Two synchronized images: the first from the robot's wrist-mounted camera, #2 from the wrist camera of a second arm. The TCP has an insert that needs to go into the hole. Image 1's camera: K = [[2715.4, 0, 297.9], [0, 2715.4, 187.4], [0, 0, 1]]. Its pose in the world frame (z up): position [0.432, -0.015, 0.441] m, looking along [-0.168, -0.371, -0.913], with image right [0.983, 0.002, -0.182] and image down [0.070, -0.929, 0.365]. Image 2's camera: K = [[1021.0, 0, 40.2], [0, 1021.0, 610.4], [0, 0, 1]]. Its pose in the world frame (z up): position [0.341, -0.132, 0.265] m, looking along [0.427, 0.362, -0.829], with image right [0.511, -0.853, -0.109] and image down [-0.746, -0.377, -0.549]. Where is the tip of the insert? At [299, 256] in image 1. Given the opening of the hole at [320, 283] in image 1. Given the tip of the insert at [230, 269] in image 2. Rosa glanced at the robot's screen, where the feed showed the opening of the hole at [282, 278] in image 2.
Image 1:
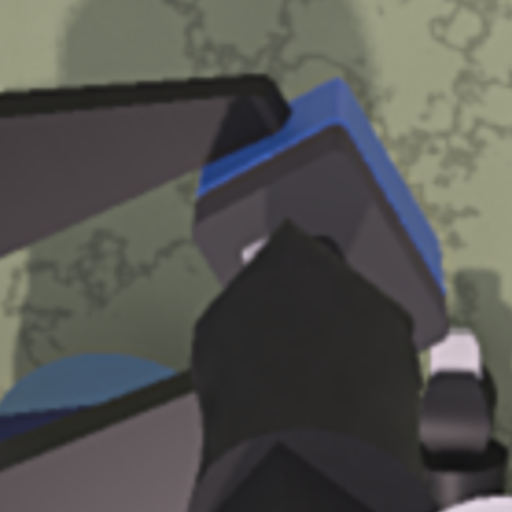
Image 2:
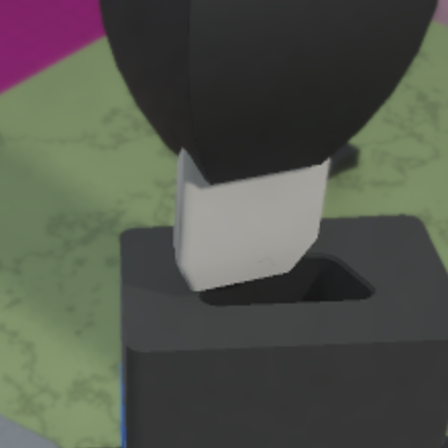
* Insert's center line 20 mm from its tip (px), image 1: [305, 342]
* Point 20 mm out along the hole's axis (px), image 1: [319, 369]
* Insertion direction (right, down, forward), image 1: [0.01, -0.32, 0.95]
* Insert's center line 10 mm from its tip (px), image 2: [247, 106]
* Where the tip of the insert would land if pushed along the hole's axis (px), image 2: [230, 282]
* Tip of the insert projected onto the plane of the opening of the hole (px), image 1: [299, 253]

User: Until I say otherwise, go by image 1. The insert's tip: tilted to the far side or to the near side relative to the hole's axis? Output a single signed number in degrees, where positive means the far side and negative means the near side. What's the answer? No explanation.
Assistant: -0.4

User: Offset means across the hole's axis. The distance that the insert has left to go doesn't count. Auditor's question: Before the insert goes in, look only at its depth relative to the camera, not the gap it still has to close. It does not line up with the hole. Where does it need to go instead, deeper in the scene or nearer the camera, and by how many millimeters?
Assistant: Deeper in the scene, 2.8 mm

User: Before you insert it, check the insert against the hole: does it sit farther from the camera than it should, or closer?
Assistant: Closer

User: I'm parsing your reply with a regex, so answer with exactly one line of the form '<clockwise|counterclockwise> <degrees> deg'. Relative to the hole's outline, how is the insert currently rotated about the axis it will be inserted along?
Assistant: counterclockwise 20.6 deg

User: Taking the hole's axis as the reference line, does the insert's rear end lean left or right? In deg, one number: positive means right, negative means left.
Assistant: 2.2

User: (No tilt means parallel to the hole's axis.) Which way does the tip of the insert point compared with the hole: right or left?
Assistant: Left

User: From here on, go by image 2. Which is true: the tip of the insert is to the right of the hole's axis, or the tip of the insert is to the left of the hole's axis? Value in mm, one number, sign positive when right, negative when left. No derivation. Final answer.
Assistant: -3.3

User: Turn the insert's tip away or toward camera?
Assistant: away

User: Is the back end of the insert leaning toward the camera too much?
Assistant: No
